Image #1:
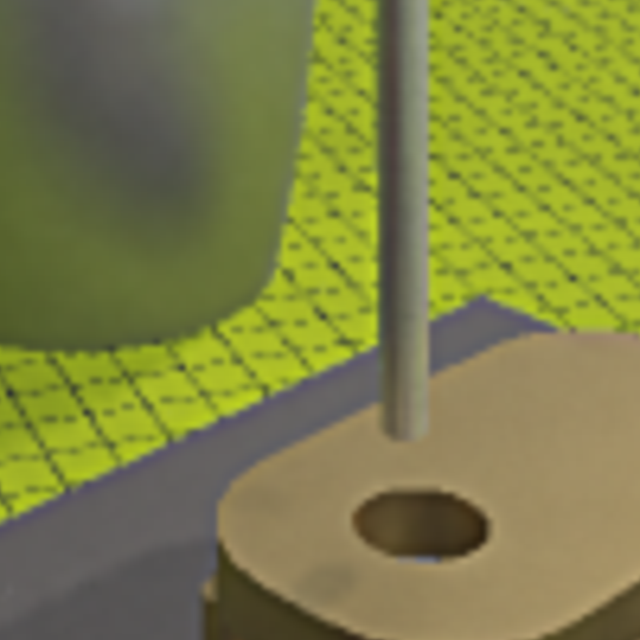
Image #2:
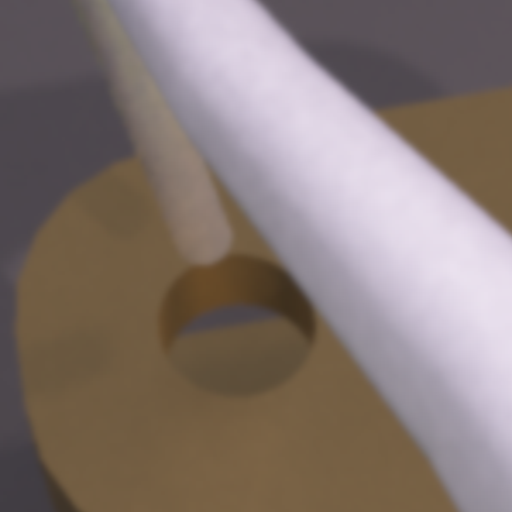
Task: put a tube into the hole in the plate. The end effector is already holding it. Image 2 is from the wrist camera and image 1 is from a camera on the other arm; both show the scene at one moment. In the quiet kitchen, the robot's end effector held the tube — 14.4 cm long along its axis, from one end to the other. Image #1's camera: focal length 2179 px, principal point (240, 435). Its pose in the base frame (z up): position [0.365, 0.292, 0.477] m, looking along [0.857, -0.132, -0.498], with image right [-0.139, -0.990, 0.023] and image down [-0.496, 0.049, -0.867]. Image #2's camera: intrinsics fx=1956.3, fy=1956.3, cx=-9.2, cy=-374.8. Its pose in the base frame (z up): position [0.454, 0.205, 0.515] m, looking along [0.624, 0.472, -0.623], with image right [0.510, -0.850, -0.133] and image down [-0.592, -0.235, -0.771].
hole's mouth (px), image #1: (421, 524)
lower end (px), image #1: (404, 426)
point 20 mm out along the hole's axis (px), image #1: (436, 328)
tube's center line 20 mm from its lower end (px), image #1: (403, 236)
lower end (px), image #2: (203, 239)
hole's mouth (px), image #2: (236, 323)
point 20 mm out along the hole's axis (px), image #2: (221, 175)
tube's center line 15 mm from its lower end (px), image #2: (161, 135)
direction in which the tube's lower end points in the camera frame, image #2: [0.27, 0.71, 0.65]
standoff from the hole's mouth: 10 mm
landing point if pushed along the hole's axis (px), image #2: (212, 312)
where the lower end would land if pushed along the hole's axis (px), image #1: (397, 525)

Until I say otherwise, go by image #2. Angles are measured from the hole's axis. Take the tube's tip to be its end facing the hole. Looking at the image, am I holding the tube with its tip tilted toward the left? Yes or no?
No

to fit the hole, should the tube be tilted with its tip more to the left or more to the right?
left

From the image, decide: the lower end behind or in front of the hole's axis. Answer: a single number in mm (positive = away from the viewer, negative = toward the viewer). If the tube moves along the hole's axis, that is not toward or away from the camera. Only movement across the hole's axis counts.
1

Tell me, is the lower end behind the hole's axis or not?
yes

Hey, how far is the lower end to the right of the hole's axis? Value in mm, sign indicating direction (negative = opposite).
-2

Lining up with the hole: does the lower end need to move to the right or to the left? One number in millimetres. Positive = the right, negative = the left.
2

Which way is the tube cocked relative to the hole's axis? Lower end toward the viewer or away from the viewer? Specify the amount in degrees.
3.4° away
